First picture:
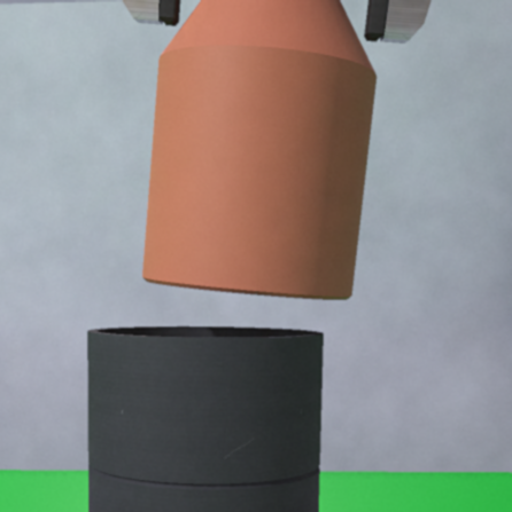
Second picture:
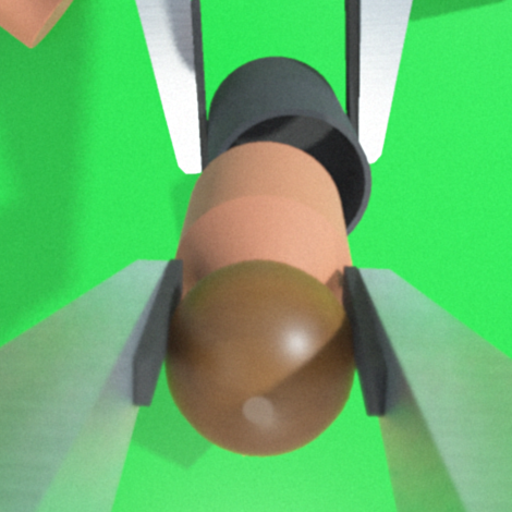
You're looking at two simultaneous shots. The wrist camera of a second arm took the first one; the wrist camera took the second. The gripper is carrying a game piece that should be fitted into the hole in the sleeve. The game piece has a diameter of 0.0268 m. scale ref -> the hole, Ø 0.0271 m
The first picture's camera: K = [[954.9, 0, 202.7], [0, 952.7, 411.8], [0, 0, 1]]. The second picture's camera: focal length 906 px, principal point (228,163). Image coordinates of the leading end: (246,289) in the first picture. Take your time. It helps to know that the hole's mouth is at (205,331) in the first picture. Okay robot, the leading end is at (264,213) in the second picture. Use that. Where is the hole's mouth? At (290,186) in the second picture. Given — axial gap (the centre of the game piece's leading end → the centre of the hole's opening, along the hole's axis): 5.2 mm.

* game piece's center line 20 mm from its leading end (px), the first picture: (261,128)
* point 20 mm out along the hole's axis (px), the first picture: (207,168)
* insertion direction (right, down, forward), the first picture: [-0.01, 0.99, 0.13]
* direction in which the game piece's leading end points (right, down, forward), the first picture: [-0.09, 0.98, 0.17]
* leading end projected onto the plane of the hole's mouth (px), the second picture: (262,202)
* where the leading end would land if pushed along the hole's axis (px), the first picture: (245,330)
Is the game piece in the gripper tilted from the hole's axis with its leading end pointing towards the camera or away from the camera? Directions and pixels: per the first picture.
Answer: away
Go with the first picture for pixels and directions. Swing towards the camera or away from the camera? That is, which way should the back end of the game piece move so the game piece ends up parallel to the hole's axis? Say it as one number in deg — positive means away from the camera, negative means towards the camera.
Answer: 2
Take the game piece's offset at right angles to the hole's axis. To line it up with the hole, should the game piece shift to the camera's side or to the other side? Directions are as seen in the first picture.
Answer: the camera's side
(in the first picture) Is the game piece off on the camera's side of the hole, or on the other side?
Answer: the other side
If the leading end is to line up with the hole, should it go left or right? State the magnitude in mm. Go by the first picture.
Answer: 5 mm left
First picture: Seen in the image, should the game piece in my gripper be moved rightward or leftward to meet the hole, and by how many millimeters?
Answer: Leftward, 5 mm
